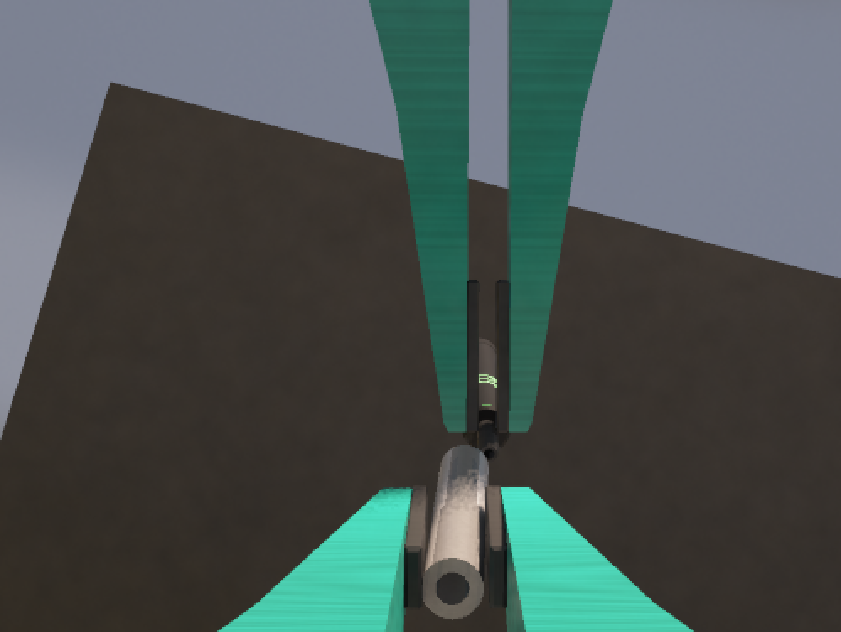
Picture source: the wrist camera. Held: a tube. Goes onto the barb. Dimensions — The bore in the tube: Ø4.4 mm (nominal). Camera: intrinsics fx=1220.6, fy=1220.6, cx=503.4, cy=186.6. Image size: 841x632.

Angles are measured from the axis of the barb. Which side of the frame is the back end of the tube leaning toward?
Left
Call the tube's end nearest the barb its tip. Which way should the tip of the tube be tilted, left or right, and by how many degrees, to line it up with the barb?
Left, 2.1 degrees
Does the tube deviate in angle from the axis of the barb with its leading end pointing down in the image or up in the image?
up
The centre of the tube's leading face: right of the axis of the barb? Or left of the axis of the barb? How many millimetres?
4 mm left
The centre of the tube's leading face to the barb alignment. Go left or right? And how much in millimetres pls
4 mm right
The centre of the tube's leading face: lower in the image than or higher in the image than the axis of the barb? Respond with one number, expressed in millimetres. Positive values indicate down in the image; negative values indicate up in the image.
0
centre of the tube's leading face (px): (464, 467)
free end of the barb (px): (489, 454)
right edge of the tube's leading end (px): (488, 467)
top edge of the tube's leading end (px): (464, 444)
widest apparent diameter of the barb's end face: 17 px
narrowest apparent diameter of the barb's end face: 17 px
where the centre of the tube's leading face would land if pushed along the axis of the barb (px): (464, 452)
